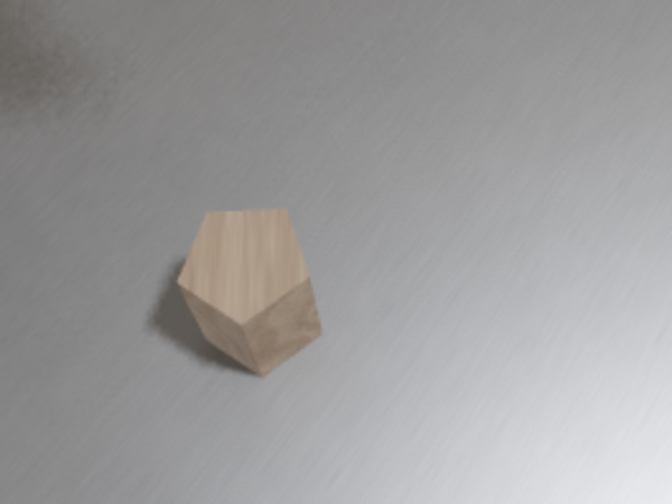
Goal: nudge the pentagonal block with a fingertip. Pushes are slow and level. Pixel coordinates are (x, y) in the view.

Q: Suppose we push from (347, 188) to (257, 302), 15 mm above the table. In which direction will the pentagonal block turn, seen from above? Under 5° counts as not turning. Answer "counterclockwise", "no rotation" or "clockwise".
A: no rotation

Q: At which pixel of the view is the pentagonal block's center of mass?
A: (255, 291)

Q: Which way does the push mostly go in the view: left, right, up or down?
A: down
